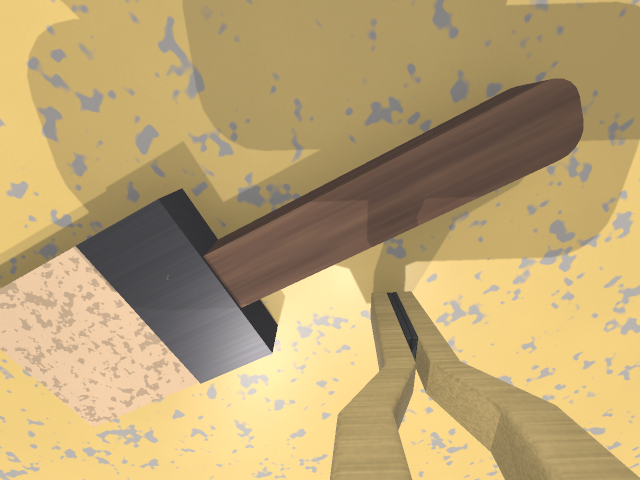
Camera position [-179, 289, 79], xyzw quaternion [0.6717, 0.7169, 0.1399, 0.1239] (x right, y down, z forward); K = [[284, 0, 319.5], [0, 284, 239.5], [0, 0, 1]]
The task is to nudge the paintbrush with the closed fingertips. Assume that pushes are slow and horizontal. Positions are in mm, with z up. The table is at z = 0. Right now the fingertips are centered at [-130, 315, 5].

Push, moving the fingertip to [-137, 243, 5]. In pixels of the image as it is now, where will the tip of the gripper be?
[149, 271]

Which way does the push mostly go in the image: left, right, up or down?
left

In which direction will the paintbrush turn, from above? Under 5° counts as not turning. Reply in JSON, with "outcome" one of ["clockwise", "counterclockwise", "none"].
{"outcome": "none"}
